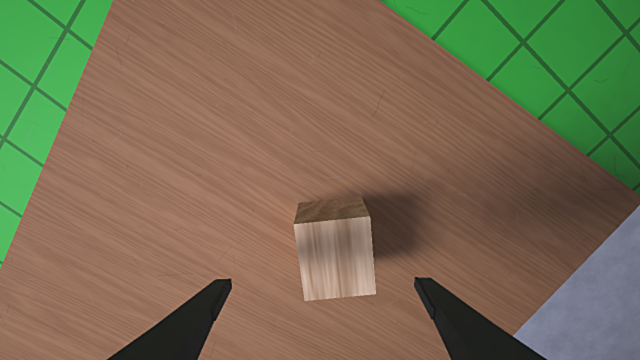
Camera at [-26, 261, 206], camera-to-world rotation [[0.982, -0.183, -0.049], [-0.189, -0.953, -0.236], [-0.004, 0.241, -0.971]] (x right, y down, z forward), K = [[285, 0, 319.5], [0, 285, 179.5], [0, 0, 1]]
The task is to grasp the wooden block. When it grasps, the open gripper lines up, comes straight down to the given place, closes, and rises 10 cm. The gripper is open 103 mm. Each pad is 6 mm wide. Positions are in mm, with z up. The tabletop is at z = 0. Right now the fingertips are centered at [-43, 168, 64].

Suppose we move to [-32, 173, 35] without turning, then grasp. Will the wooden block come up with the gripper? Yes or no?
Yes

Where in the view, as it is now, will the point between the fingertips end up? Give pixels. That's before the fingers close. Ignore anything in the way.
[336, 247]

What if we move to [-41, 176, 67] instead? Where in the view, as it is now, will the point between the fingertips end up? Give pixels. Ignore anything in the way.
[322, 273]

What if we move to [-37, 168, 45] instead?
[331, 262]
